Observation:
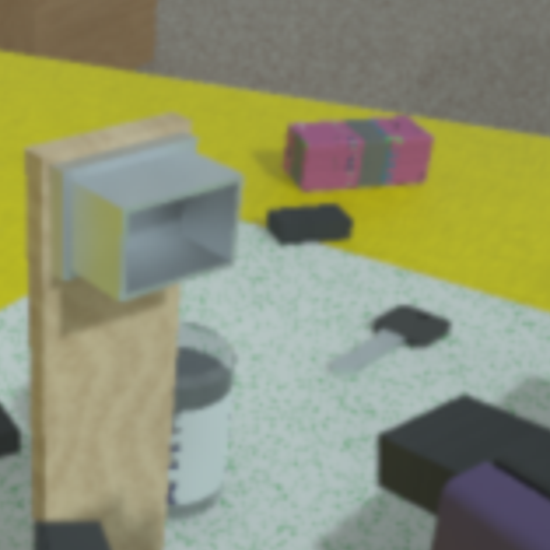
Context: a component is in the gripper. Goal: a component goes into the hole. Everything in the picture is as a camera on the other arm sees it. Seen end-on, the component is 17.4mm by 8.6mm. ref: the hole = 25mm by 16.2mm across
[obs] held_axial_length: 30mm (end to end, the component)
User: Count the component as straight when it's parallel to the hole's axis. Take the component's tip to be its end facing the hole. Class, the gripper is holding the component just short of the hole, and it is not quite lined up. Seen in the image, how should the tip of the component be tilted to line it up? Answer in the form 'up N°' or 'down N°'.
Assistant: up 5.7°

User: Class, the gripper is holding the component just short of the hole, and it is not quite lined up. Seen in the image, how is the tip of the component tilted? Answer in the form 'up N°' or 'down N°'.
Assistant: down 5.7°

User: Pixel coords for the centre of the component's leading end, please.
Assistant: [415, 436]

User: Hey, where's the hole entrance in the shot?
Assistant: [181, 238]

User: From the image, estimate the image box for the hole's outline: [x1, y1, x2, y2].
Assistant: [125, 182, 238, 294]

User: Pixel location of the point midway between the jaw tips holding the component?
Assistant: [532, 499]

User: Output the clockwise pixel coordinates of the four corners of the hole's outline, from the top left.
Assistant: [127, 213], [238, 182], [230, 261], [125, 294]

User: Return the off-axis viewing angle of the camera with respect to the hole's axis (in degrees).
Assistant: 45.1°

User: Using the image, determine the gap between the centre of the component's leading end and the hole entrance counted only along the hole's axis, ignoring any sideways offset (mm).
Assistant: 62.0 mm

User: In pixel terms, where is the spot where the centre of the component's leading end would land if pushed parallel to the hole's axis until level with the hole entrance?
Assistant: [160, 278]

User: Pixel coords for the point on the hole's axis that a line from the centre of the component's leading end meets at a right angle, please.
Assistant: [446, 387]
